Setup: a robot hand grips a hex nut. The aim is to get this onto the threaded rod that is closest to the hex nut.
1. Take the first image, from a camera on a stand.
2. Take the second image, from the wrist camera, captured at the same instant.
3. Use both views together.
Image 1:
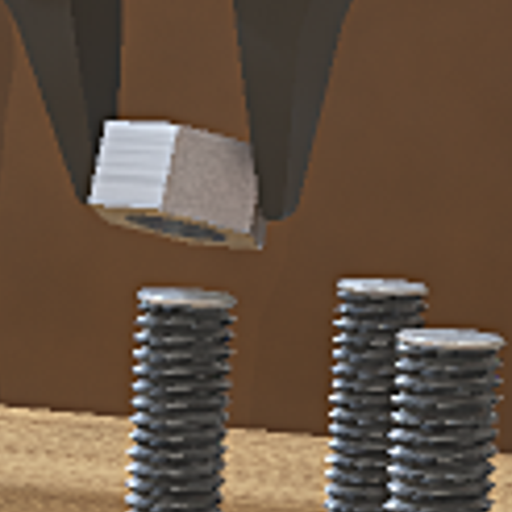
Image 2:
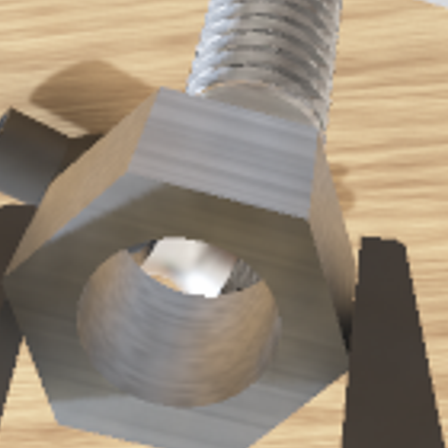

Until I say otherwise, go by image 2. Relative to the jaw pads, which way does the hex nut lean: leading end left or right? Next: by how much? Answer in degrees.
left, 2°
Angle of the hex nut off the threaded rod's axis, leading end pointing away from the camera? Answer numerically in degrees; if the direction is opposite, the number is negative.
15
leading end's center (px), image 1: (176, 227)
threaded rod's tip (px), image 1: (187, 293)
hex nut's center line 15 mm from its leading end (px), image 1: (191, 153)
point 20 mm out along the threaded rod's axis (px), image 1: (193, 191)
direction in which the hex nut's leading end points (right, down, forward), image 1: [-0.20, 0.96, -0.18]
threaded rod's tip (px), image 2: (249, 141)
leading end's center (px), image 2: (205, 221)
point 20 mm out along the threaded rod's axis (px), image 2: (222, 277)
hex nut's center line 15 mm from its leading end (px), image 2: (182, 311)
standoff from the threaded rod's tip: 12.7 mm
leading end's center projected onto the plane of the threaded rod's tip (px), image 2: (224, 139)
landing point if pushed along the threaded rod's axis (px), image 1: (172, 292)
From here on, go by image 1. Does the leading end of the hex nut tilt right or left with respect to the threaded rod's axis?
left
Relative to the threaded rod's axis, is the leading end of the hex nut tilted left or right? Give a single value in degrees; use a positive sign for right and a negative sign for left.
-8
